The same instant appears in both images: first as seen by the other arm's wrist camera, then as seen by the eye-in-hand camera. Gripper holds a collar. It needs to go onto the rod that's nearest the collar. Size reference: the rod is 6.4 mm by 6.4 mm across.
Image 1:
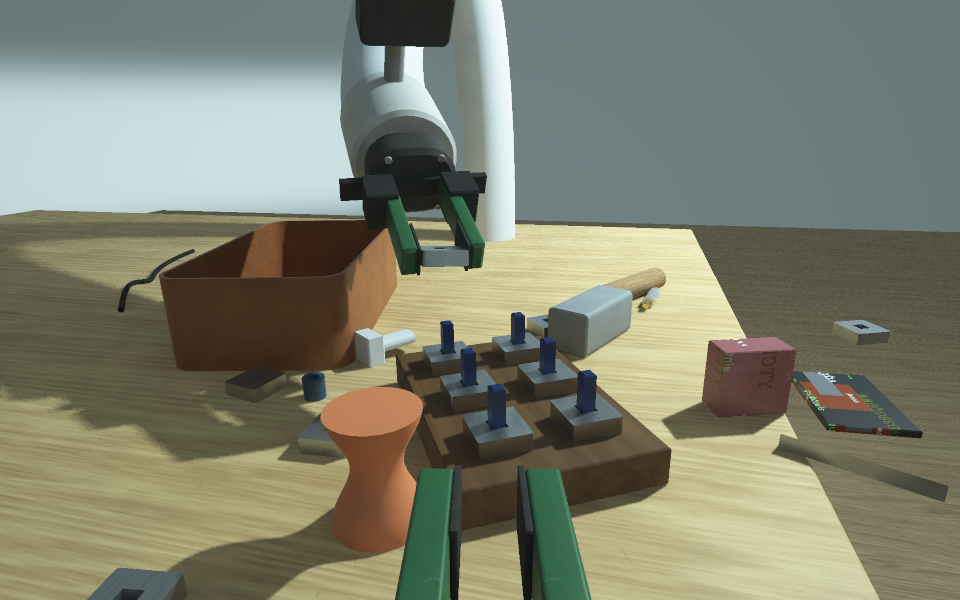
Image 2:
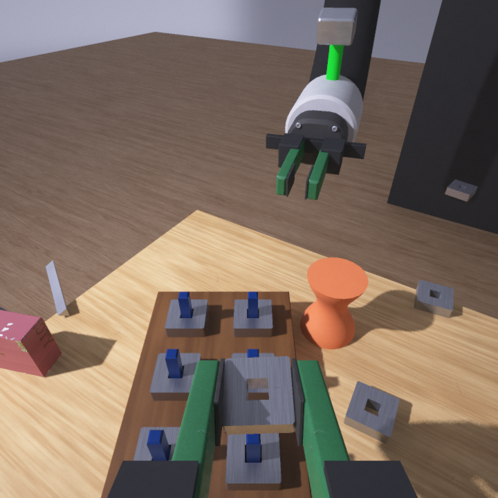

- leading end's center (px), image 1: x=440, y=263
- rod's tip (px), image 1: x=446, y=322
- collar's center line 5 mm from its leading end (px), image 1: x=440, y=255
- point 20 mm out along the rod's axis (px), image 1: x=445, y=288
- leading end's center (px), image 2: x=258, y=398
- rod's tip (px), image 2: x=253, y=436
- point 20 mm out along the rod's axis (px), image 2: x=253, y=414
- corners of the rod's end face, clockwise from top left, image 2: x=248, y=430, x=258, y=430, x=258, y=441, x=248, y=441
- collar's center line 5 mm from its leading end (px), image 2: x=258, y=393
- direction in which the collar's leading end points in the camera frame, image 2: [0.07, 0.70, 0.71]
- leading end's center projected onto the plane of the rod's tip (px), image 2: x=258, y=439
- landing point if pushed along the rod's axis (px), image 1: x=442, y=321
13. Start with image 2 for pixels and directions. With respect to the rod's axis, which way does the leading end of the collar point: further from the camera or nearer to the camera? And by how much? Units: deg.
6.4° further
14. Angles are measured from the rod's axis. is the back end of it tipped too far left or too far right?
left
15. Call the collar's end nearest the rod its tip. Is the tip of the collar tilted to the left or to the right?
The tip is tilted to the right.
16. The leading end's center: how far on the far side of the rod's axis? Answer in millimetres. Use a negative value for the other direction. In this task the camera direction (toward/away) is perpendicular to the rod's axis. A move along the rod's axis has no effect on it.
-1.1
